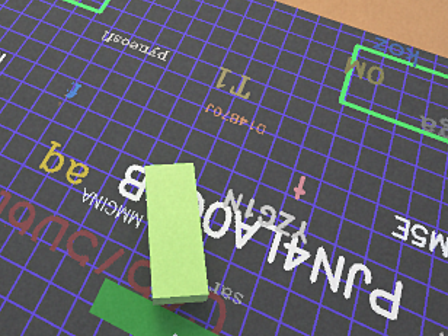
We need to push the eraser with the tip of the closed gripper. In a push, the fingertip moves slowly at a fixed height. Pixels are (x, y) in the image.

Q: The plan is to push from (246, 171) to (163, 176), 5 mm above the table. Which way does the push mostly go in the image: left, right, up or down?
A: left

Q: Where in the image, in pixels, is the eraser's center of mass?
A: (174, 230)

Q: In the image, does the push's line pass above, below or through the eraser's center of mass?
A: Above it

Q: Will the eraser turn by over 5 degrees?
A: Yes.
